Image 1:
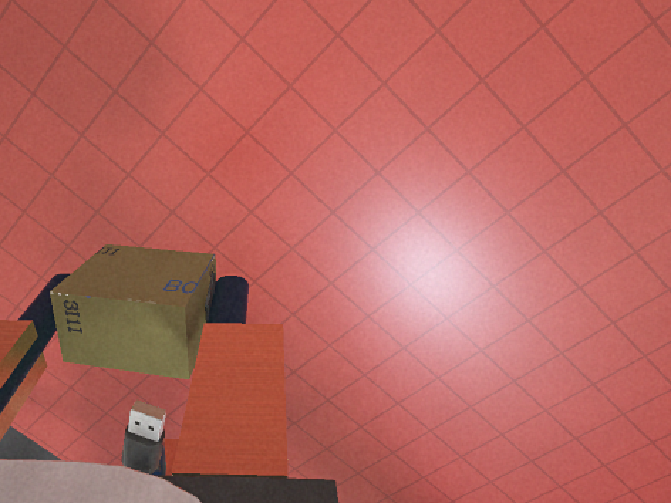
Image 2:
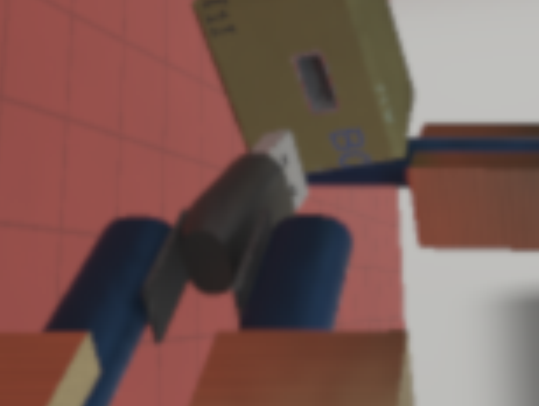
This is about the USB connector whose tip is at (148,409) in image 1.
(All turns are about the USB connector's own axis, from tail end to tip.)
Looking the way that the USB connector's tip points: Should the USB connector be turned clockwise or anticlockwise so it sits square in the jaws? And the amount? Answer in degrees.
clockwise, 11 deg

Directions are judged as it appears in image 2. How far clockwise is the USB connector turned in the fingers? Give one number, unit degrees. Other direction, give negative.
-11
